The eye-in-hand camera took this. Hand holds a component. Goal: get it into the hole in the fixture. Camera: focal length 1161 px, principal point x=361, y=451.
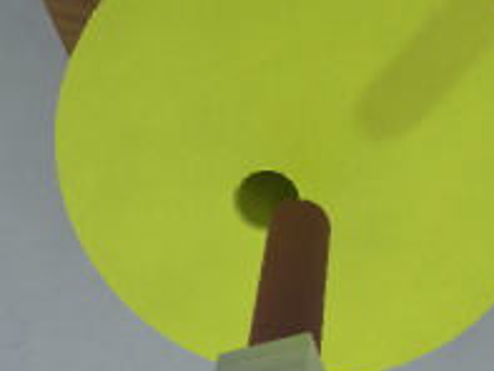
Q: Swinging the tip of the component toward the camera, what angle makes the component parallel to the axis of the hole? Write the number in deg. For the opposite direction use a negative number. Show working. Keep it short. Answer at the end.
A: If it were straight, the component would be seen about 28° from end-on
It's seen about 27° from end-on
Its back end leans 28 - 27 = 1° toward the camera, so its tip points away from the camera
Answer: 1
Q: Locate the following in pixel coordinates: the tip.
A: x=299, y=227
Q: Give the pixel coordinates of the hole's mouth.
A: x=268, y=201
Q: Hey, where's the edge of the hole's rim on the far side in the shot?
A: x=265, y=229
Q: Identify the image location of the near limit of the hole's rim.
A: x=271, y=172
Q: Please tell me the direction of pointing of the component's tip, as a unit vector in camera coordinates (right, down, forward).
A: [0.02, -0.61, 0.79]
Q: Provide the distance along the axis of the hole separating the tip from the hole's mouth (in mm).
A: 10.6 mm
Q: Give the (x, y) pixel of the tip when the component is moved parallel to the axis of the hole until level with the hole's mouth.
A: x=302, y=201
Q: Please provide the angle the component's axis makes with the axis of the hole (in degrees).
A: 1 deg
